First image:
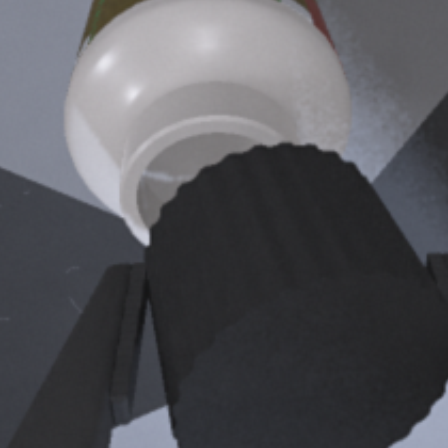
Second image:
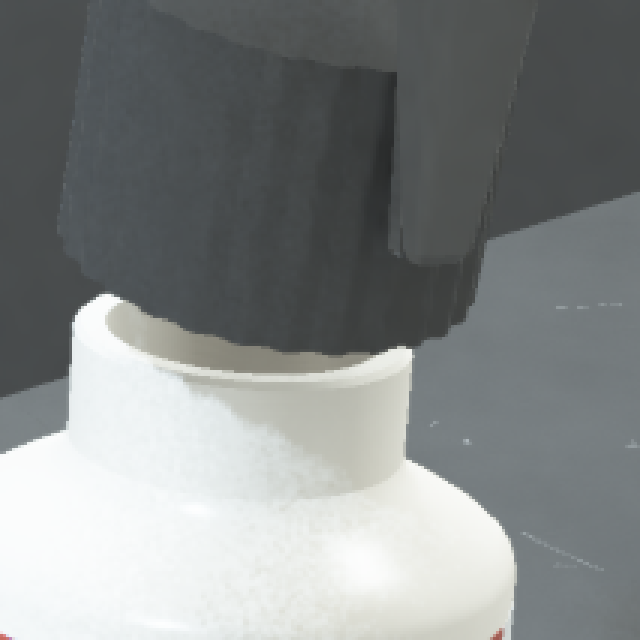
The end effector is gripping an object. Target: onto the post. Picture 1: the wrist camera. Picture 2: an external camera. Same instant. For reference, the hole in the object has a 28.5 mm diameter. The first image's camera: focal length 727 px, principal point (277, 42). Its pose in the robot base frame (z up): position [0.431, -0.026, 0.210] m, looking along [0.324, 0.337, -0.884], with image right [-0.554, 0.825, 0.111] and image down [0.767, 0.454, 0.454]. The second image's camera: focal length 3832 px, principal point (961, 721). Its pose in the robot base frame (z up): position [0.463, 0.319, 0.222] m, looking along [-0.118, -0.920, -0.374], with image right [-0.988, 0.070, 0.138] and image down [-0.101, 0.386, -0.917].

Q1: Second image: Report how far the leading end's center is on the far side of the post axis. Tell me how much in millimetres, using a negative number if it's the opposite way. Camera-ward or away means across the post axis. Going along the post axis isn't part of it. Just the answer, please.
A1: -6.6

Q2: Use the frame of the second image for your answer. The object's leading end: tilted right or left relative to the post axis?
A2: left

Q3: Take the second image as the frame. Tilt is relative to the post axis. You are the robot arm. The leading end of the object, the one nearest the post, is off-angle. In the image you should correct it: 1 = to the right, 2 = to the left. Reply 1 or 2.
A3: 1

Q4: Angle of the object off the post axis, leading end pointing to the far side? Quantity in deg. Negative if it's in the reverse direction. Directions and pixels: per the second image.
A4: 8

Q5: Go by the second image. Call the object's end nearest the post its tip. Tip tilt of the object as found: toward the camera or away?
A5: As found, the tip is tilted 8° away from the camera.

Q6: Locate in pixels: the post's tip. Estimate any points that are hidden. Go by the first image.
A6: (215, 197)

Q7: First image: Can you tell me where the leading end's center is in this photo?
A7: (265, 244)

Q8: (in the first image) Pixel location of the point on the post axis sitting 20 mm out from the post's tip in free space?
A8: (221, 303)

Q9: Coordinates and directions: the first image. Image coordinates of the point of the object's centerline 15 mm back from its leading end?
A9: (298, 328)

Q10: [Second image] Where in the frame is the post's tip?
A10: (245, 330)

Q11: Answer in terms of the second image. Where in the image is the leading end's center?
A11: (269, 257)

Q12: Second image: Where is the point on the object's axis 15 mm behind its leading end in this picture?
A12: (298, 85)

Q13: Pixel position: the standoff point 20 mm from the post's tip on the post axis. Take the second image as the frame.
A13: (262, 92)

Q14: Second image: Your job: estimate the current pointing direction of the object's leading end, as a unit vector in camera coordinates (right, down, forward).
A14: [-0.24, 0.84, 0.48]

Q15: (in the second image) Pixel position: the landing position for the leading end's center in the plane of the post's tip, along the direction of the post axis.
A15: (261, 356)

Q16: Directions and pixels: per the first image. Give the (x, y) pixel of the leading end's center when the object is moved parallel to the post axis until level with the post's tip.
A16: (260, 204)

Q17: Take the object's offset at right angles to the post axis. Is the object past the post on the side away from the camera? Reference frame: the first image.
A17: Yes

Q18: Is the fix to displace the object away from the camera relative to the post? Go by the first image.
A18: No
